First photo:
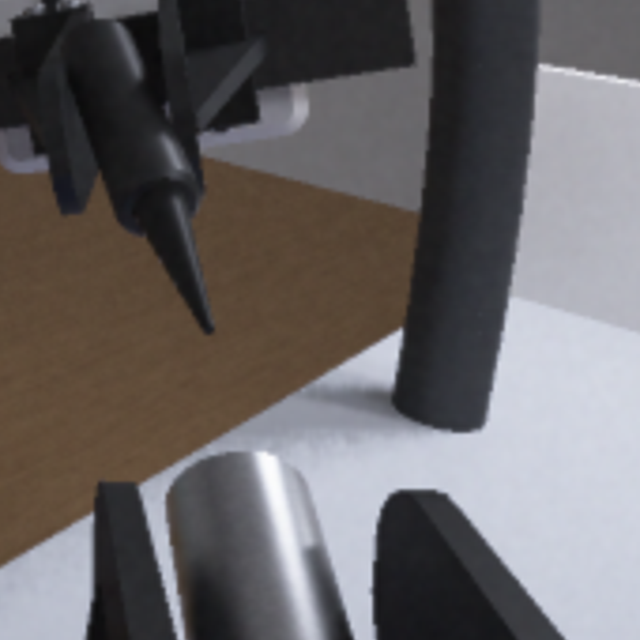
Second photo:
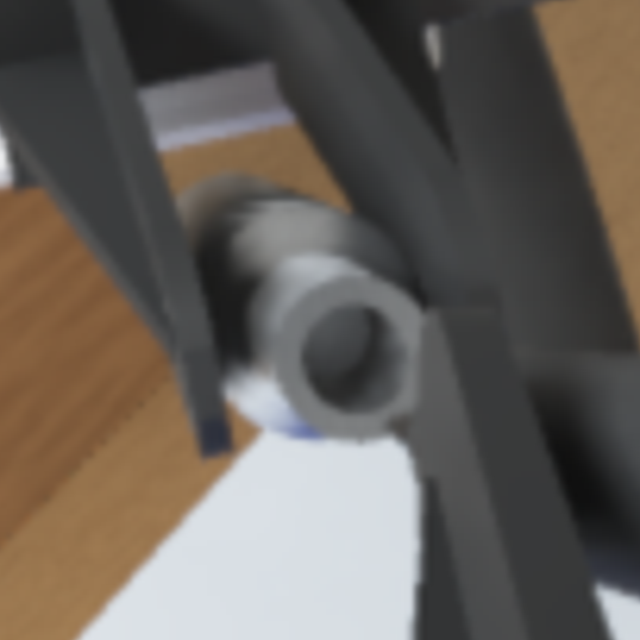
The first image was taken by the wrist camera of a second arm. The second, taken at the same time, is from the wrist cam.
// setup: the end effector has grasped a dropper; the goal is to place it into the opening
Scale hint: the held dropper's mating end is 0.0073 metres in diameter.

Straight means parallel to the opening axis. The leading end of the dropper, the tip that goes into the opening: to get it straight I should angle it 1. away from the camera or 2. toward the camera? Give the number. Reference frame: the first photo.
2

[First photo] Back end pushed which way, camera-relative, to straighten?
Away from the camera.

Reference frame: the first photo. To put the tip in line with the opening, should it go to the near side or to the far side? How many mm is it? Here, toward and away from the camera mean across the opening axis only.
Near side, 1.5 mm

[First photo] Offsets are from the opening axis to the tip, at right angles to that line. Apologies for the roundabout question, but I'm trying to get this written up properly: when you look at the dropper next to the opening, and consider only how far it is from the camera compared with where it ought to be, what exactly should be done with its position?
Move it closer to the camera

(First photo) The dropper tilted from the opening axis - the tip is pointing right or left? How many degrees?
Right, 6.3°
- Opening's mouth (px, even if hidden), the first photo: (237, 504)
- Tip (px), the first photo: (208, 330)
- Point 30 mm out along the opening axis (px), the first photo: (194, 313)
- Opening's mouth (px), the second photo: (355, 359)
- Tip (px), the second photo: (394, 427)
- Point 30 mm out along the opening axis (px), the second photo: (414, 411)
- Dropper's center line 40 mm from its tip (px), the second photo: (592, 465)
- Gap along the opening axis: 28.3 mm
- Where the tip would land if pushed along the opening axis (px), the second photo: (341, 376)
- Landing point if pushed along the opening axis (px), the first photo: (252, 513)
